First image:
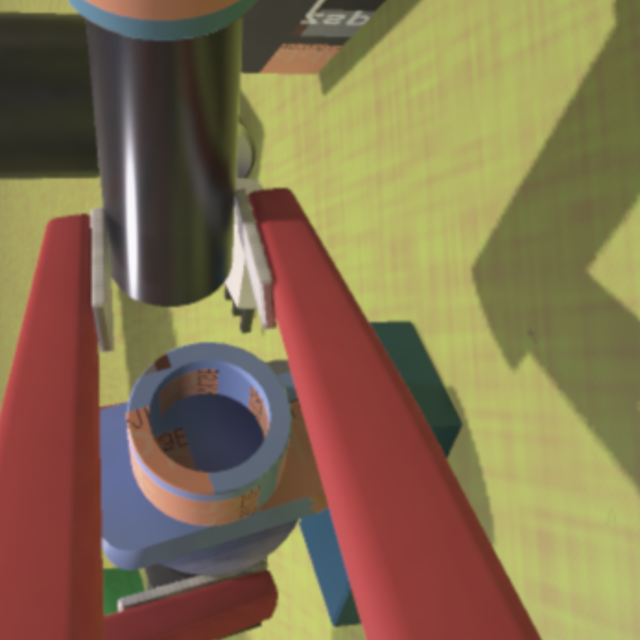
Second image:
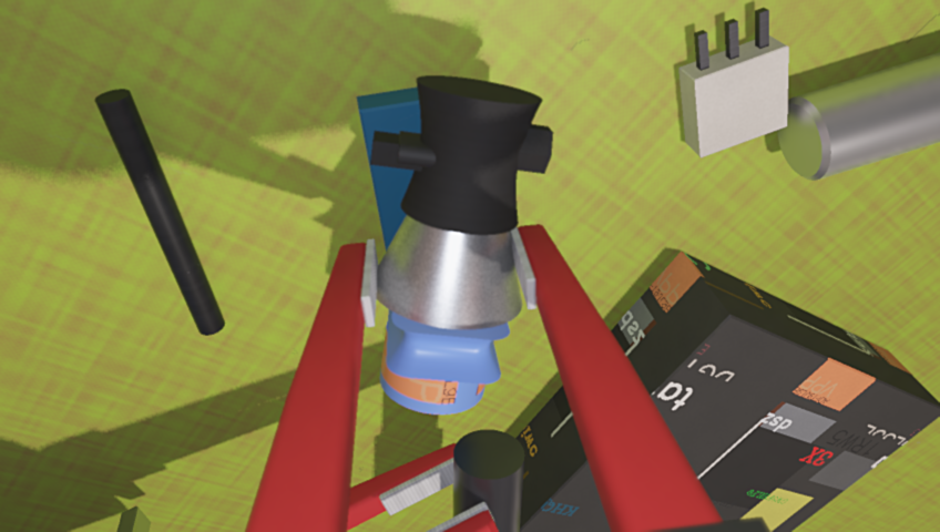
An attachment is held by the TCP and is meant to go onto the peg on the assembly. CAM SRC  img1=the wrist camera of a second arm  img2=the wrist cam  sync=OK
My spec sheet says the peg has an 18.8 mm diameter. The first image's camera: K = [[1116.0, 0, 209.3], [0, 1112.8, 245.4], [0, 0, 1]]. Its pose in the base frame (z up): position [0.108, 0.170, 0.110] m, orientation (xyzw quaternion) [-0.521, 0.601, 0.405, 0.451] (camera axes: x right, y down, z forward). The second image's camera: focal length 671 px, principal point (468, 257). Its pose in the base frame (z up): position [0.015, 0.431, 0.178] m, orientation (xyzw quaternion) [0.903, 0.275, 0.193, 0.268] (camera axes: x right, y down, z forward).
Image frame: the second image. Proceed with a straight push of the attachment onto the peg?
Not yet. Tilt the attachment's tail end 8° left and 3° towards the camera, pivoting on its leading end. Shift the attachment 15 mm right. Then guide it straight on.
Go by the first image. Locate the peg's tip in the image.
(170, 257)
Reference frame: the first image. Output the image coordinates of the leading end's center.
(209, 414)
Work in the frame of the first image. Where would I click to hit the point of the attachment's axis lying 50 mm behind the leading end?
(206, 518)
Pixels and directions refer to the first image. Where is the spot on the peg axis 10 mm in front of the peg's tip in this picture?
(171, 299)
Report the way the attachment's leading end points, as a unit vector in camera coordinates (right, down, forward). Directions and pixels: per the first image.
[0.01, -0.53, -0.85]
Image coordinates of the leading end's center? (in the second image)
(432, 382)
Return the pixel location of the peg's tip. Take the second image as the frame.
(488, 453)
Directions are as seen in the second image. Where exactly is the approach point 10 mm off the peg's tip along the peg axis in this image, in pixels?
(490, 423)
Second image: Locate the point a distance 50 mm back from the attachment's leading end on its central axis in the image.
(463, 192)
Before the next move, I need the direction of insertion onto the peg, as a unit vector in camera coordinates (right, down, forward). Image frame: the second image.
[-0.01, 0.90, 0.44]
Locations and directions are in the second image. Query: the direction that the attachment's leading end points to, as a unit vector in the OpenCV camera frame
[-0.16, 0.91, 0.39]
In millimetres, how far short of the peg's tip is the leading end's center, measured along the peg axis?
22 mm
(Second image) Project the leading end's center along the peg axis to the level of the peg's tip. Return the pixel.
(432, 451)
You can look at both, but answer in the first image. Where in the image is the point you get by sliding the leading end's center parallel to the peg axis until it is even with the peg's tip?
(211, 330)
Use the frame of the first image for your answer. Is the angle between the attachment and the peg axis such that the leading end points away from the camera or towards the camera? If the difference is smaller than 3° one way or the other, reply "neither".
Towards
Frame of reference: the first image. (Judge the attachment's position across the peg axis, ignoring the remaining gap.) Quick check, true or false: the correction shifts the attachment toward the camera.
False
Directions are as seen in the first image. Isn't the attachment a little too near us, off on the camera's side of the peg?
Yes
